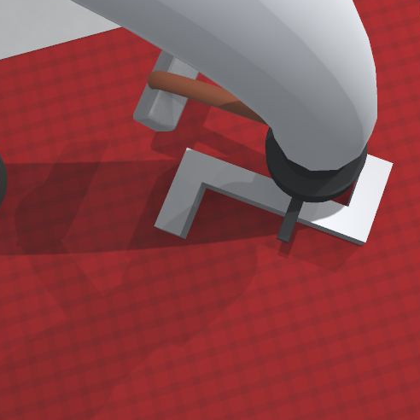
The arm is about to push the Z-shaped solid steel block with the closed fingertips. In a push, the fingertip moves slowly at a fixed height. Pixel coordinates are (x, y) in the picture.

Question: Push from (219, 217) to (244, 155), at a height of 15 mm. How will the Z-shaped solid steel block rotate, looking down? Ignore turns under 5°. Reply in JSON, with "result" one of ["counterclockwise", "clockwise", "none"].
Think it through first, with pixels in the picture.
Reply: In the picture, it goes mostly up.
The center of mass is at (275, 197).
The push's line passes left of the center of mass.
Pushing up, left of the center of mass, turns it clockwise.
Answer: {"result": "clockwise"}
